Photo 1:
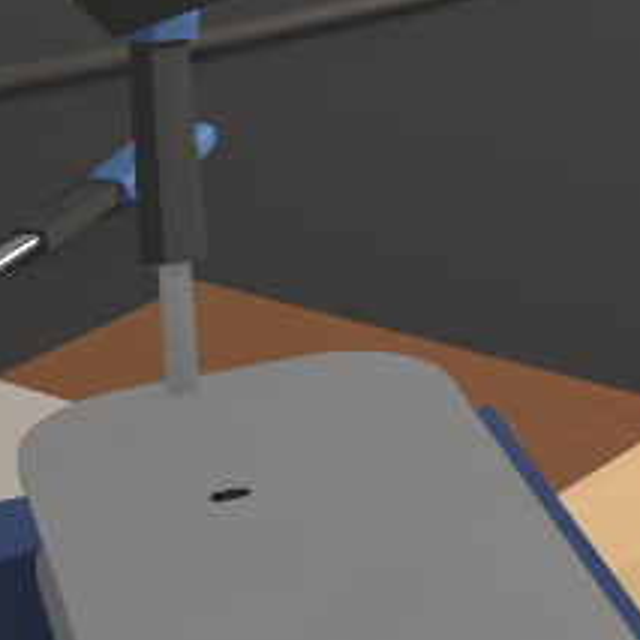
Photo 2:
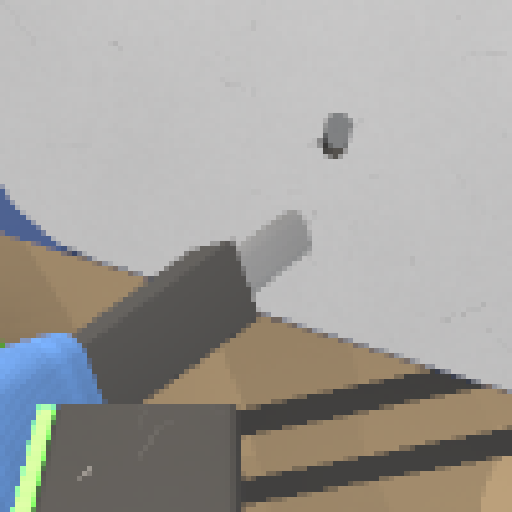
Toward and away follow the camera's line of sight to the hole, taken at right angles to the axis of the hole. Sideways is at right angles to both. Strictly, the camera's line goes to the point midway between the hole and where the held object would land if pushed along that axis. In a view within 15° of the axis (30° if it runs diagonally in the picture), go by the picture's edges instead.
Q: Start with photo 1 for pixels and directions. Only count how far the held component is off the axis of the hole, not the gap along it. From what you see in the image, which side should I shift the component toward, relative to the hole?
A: The right
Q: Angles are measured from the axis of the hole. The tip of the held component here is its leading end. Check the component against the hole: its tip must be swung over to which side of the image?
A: Right
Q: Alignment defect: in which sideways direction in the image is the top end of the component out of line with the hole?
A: Right
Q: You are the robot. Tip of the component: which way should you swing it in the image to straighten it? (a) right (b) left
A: a
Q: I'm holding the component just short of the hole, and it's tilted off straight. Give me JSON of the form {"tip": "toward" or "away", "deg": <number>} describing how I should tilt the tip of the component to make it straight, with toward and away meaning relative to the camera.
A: {"tip": "away", "deg": 14}
